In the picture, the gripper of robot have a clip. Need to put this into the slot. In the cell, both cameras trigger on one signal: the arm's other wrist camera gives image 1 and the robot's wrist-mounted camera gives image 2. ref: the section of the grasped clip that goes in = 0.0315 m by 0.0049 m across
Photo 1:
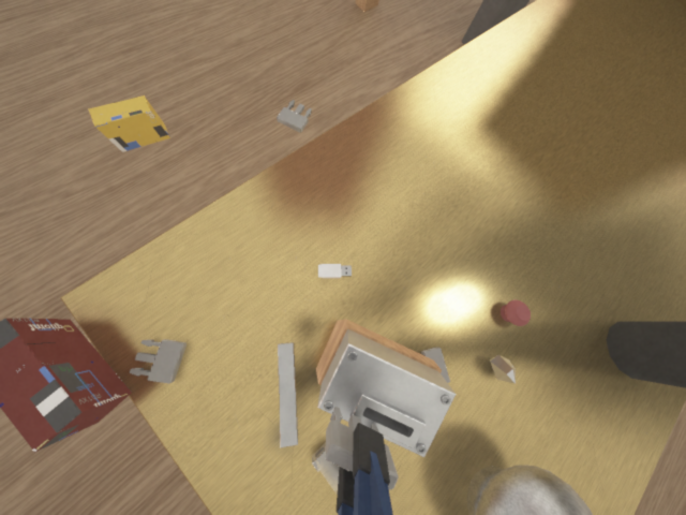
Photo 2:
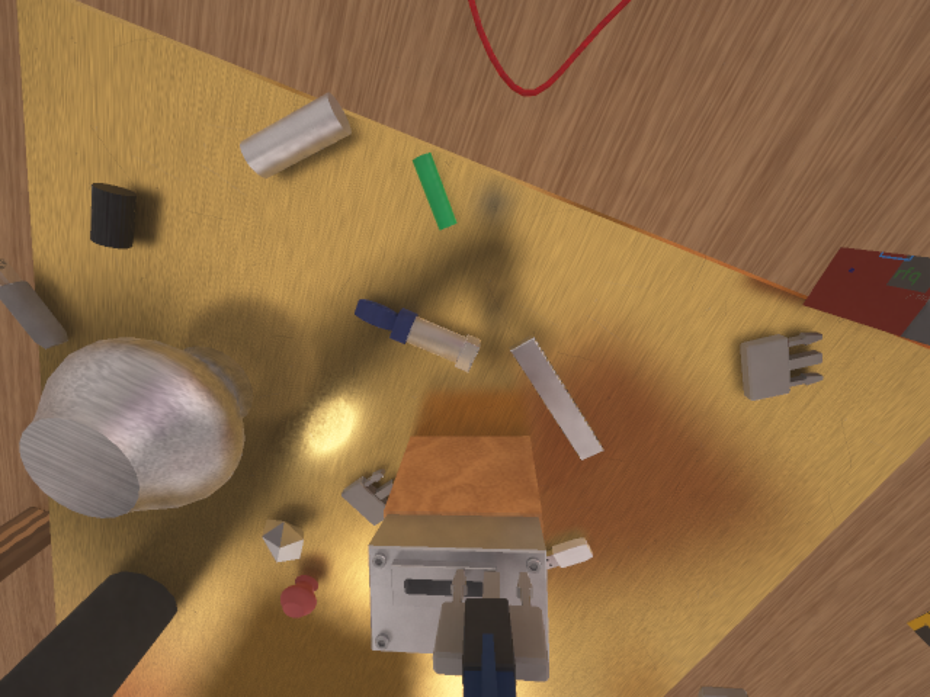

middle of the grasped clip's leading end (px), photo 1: [354, 419]
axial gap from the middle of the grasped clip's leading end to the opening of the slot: 2 mm
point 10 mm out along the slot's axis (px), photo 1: [391, 434]
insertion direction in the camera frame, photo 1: [0.01, -0.04, 1.00]
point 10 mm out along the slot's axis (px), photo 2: [439, 605]
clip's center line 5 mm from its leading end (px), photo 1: [355, 424]
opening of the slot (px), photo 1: [388, 422]
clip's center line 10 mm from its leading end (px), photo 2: [491, 596]
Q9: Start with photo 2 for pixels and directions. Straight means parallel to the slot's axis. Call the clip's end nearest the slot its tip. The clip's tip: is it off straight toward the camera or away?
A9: Toward, by 6°.
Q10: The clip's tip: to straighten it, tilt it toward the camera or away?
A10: Away, by 6°.
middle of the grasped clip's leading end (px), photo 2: [491, 576]
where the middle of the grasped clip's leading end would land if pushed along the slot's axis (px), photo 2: [492, 573]
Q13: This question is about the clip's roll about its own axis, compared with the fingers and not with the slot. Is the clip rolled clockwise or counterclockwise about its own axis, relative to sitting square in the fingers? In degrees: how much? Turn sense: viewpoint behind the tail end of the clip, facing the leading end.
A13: 0°
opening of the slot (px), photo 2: [443, 587]
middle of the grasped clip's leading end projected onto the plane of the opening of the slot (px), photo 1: [354, 417]
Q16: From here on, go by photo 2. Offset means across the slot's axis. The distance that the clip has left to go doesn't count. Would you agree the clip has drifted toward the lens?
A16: Yes
